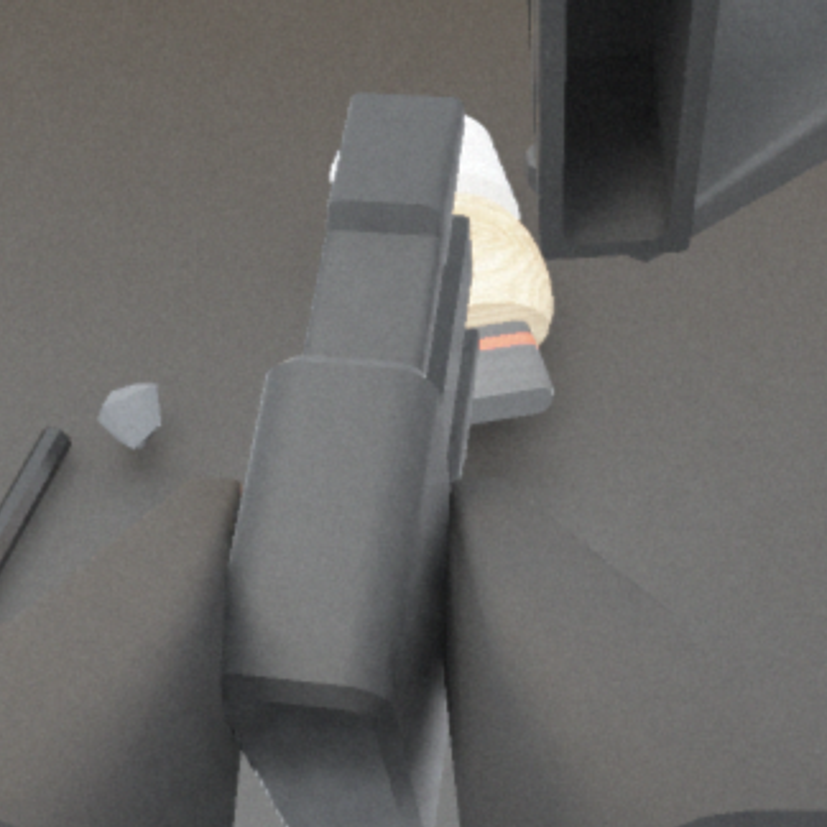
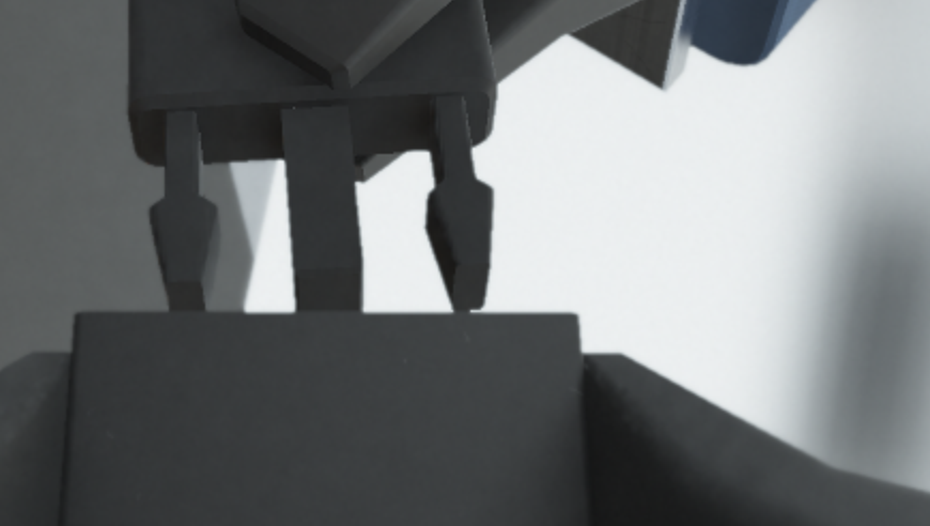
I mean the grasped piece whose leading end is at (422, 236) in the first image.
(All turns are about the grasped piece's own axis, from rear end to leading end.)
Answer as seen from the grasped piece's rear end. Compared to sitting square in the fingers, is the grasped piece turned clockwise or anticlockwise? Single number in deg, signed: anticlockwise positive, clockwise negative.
6
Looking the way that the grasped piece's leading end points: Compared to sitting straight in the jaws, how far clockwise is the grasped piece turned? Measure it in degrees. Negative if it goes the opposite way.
-6
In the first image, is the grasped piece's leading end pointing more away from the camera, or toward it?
Away
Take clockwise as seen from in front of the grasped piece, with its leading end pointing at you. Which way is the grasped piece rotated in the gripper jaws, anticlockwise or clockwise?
Clockwise
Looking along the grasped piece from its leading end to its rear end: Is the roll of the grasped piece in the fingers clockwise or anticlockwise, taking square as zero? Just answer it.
Clockwise
